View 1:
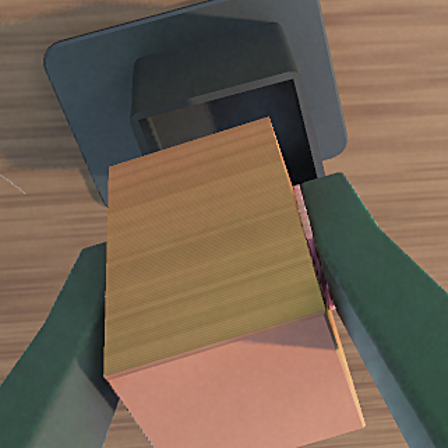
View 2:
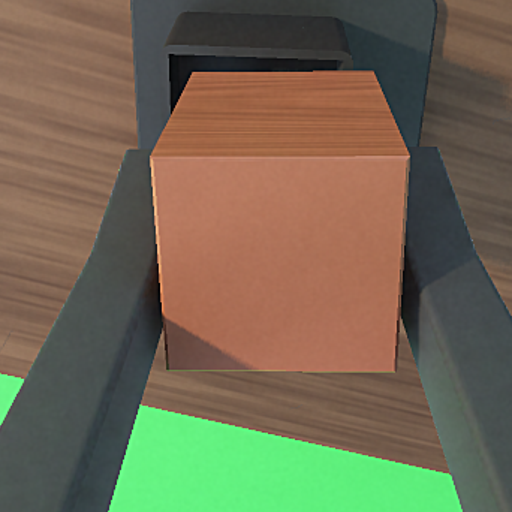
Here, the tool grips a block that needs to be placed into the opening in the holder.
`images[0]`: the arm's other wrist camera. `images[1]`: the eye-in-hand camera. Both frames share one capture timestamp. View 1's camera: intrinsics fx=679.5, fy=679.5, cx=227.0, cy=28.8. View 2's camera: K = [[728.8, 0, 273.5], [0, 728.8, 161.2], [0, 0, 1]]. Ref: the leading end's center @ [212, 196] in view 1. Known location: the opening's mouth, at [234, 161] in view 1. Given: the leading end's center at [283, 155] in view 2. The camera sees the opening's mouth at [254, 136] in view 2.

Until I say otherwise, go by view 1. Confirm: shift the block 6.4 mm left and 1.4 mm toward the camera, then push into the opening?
No. That move goes the wrong way. Swing the block's rear end 5° toward the camera, pivoting on its leading end. Roll it 3° clockwise, as seen from its rear end. Move the block 6.4 mm right and 1.4 mm toward the camera. Then push it straight in.
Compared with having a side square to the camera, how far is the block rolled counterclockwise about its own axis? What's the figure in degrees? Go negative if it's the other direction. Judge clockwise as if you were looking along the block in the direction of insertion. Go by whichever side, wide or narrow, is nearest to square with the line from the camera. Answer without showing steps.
11
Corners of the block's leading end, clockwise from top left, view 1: [112, 166], [266, 117], [302, 223], [165, 266]
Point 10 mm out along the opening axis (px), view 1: [239, 187]
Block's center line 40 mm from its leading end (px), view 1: [237, 354]
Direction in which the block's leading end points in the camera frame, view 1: [-0.13, -0.51, 0.85]
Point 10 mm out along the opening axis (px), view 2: [252, 156]
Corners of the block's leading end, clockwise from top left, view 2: [195, 74], [370, 73], [364, 230], [203, 230]
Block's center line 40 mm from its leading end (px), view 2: [281, 242]
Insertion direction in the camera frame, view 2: [0.01, -0.45, 0.89]
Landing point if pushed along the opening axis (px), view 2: [283, 135]
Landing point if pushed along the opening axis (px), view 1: [209, 170]
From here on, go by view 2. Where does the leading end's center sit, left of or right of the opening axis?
Right
